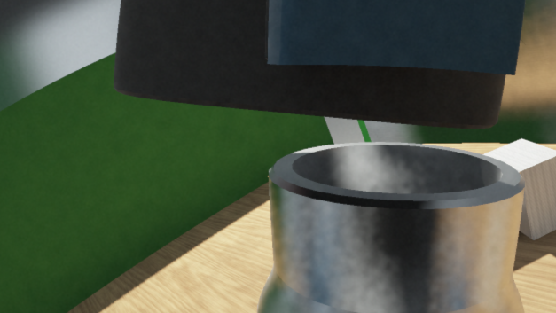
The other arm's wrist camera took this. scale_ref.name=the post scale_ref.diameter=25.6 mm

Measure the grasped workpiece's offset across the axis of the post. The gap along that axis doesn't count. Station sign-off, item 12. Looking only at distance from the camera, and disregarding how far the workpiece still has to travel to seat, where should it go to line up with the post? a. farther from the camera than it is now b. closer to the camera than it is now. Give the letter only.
a
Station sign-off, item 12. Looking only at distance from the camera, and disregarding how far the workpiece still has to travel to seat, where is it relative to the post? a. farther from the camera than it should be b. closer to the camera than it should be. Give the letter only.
b
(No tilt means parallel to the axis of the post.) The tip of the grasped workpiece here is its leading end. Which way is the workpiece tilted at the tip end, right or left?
Left
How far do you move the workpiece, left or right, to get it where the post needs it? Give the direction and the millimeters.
8.5 mm right
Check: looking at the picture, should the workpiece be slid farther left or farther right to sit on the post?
Farther right
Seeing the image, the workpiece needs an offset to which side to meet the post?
The right
